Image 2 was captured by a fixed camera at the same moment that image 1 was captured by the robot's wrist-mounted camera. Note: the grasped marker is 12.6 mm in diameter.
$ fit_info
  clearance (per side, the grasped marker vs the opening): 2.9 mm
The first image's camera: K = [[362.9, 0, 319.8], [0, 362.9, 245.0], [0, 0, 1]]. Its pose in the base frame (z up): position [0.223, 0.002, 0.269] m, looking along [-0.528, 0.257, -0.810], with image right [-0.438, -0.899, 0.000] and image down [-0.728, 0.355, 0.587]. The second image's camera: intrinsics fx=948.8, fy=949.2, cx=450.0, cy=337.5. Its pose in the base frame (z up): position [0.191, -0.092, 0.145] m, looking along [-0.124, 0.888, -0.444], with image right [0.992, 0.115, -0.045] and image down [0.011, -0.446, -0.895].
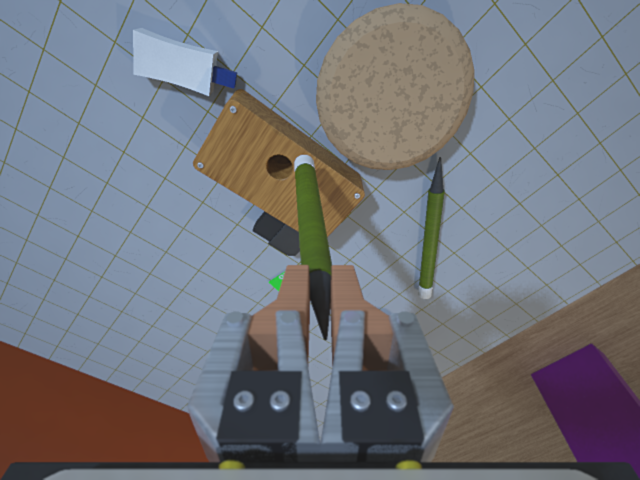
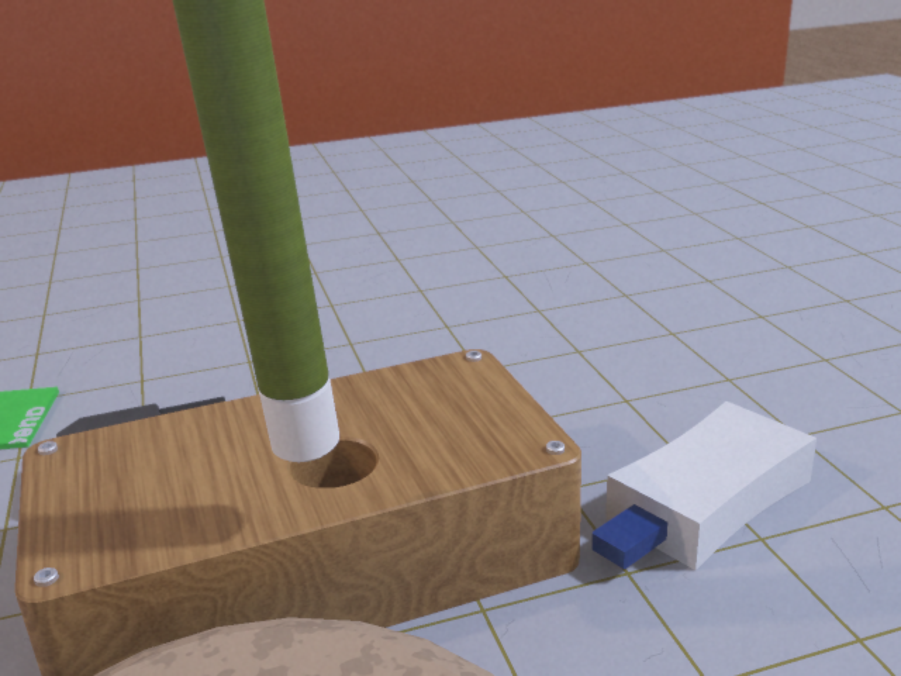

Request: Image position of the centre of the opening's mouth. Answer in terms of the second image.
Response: (333,461)
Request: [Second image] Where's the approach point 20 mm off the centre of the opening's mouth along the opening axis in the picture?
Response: (323,378)
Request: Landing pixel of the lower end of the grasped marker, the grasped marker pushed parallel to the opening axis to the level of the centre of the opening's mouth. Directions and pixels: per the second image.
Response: (316,522)
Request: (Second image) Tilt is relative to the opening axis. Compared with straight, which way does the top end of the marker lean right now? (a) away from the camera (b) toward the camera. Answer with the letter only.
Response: b
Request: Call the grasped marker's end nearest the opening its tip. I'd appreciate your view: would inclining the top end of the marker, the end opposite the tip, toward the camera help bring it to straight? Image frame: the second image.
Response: No
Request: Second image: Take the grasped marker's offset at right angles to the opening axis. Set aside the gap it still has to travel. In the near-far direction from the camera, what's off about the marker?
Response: It's too near the camera.
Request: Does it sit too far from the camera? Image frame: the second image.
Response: No.
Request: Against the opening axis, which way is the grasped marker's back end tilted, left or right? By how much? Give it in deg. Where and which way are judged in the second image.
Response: Left, 3 degrees
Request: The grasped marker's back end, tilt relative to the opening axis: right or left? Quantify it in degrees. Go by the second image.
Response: Left, 3 degrees
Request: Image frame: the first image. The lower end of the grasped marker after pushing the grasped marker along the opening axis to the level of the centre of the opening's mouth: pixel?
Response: (305,153)
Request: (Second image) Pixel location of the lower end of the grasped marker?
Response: (306,444)
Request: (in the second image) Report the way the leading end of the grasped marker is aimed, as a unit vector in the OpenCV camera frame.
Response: [0.08, 0.86, 0.51]
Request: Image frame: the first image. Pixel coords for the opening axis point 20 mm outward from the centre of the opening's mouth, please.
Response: (276,180)
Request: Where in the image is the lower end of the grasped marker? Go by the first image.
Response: (304,163)
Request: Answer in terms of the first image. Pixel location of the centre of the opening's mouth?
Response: (279,167)
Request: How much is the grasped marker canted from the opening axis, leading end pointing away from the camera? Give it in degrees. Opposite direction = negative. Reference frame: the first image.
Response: +2
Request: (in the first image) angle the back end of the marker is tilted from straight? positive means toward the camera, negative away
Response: +2°
